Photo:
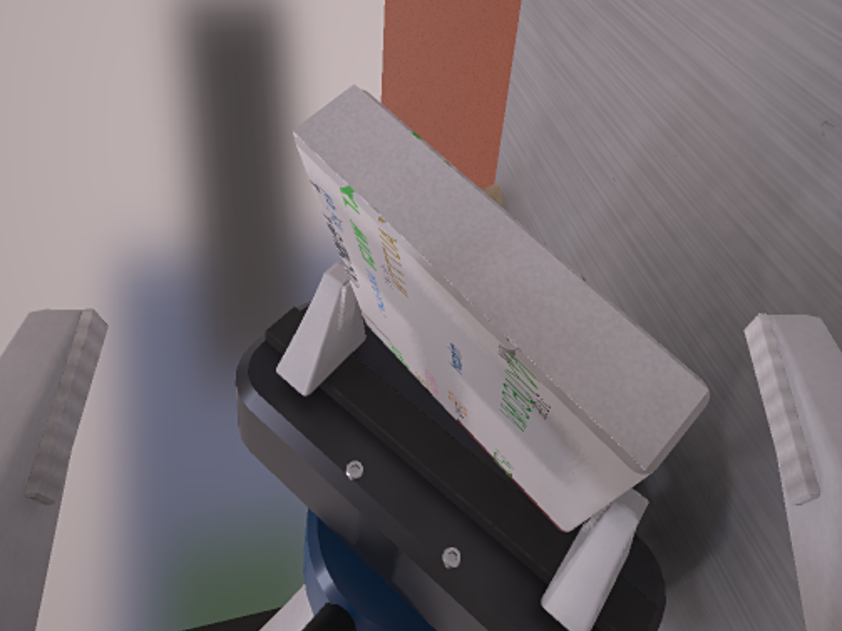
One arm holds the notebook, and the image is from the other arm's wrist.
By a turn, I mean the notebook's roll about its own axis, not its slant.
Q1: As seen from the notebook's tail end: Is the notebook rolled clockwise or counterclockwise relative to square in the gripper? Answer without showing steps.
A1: counterclockwise
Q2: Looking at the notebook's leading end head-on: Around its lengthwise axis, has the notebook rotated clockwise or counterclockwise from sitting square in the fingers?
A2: clockwise
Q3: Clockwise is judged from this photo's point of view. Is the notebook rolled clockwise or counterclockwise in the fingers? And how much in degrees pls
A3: clockwise, 7.8°
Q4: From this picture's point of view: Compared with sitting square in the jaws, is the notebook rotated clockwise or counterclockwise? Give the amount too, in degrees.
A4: clockwise, 7.8°
